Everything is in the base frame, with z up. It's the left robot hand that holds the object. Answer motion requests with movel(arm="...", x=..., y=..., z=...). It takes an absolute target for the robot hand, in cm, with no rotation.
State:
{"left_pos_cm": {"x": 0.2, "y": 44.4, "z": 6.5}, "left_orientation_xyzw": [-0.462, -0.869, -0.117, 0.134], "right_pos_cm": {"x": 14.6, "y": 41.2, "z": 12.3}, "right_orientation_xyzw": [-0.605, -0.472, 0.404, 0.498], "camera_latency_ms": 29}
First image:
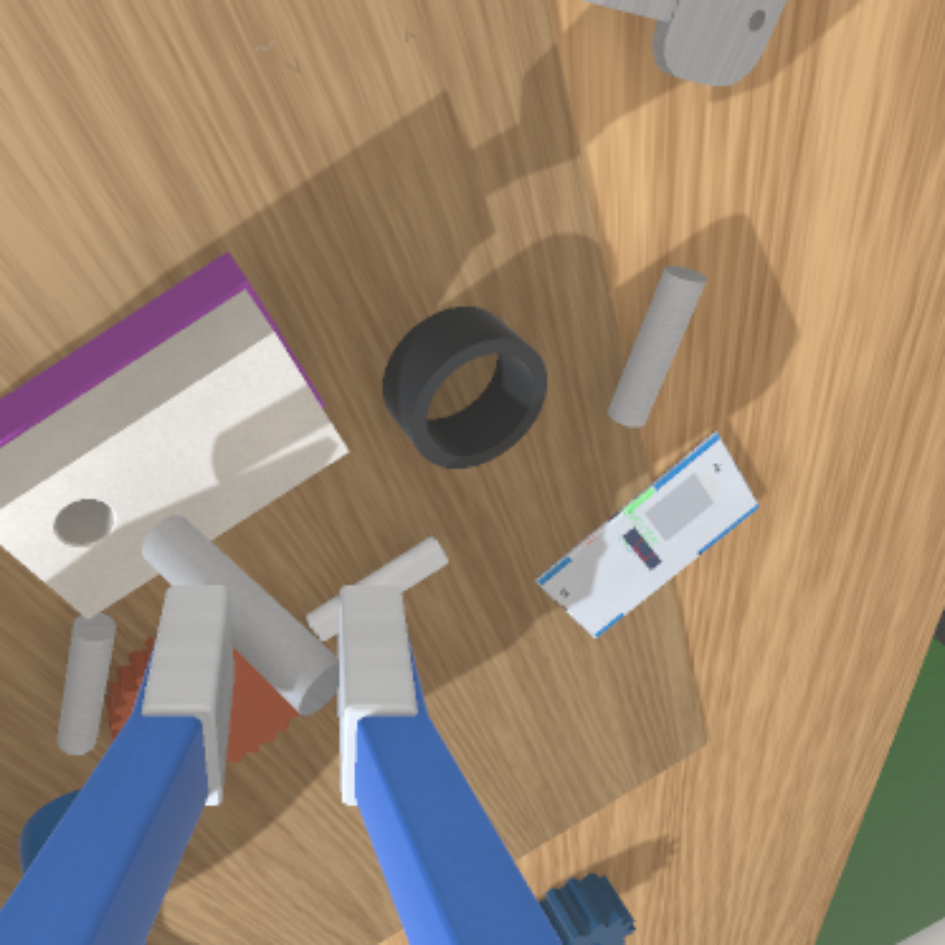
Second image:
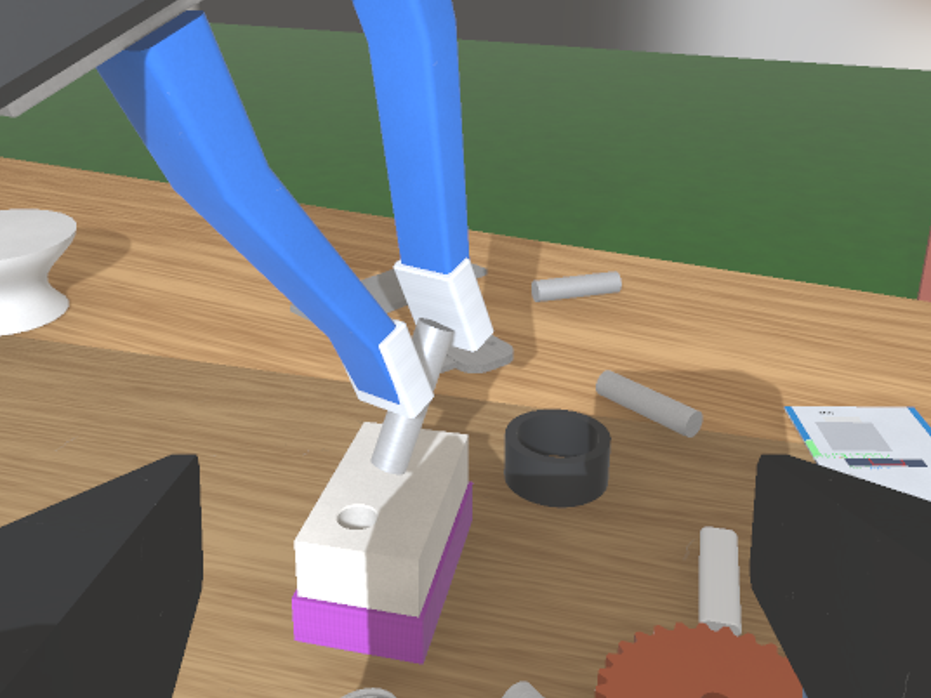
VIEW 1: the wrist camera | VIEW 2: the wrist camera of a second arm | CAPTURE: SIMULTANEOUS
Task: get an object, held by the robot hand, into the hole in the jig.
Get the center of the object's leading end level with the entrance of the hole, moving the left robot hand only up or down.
movel(arm="left", x=0.2, y=44.4, z=5.6)
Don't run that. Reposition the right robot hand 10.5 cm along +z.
movel(arm="right", x=14.6, y=41.2, z=22.8)
